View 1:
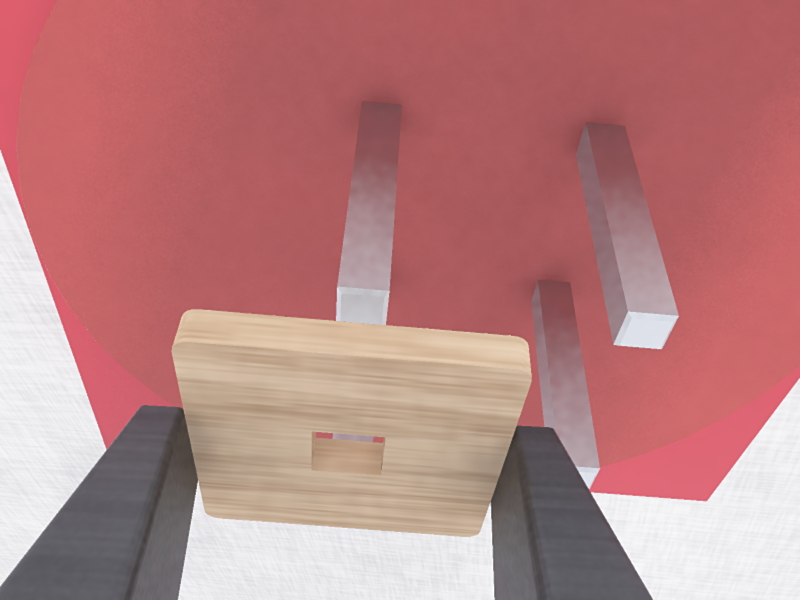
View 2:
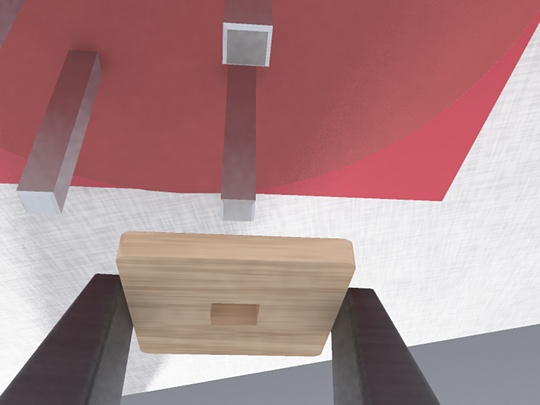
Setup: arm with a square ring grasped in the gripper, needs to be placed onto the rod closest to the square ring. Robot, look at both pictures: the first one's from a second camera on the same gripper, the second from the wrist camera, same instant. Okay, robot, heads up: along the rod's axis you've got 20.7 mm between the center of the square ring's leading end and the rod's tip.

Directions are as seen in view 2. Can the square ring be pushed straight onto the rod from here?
Yes. It's lined up and straight, so guide it straight on.
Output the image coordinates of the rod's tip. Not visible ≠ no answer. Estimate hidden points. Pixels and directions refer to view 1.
(361, 309)
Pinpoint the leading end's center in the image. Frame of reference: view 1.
(350, 421)
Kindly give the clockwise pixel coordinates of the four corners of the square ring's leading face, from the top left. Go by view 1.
(180, 305), (531, 335), (477, 506), (212, 486)
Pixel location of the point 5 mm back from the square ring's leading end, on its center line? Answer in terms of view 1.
(347, 452)
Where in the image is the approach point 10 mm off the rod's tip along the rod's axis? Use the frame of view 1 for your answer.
(356, 359)
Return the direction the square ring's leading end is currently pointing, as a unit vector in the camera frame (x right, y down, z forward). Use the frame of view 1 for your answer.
[0.04, -0.73, 0.69]
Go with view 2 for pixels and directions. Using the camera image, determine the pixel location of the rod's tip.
(237, 212)
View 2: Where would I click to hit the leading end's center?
(235, 291)
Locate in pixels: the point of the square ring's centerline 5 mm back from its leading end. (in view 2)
(234, 313)
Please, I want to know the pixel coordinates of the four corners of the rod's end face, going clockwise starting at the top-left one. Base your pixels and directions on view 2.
(223, 203), (252, 204), (250, 221), (223, 220)
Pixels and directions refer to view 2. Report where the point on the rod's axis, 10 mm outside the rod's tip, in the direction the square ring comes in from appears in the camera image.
(236, 248)
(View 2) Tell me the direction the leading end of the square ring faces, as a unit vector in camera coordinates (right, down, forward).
[-0.02, -0.78, 0.62]
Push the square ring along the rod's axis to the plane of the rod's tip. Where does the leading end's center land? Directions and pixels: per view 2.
(237, 212)
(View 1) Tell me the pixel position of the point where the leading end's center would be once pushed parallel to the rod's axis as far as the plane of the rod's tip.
(361, 310)
